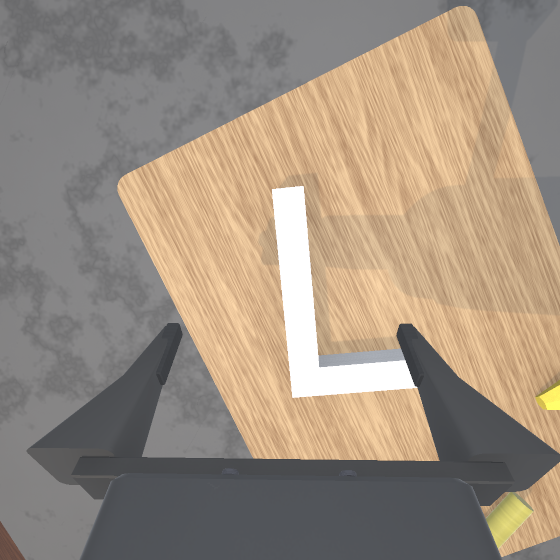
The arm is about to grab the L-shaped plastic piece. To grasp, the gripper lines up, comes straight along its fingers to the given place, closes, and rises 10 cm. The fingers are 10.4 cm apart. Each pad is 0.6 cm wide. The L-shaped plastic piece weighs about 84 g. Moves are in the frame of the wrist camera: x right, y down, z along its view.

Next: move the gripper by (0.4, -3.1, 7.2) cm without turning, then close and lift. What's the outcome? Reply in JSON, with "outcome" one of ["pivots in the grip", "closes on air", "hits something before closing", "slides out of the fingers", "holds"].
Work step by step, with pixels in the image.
Open fingertips: (218, 269) and (365, 269)
Their height above the table: 0.6 cm
Way in: clear.
The fingers overlap it by 2.0 cm from their tips.
Width at the pads: 2.1 cm
Once gripped, the pads press on it about 5° from head-on.
Weight: about 84 g
Center of mass: (320, 319)
The pads can hold that.
Answer: {"outcome": "holds"}

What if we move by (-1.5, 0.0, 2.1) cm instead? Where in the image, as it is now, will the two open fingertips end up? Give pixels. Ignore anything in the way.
(165, 323) and (354, 323)

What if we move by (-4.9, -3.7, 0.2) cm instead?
(83, 252) and (293, 251)

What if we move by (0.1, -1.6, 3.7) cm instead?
(201, 292) and (375, 292)

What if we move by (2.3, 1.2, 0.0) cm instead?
(229, 354) and (446, 355)
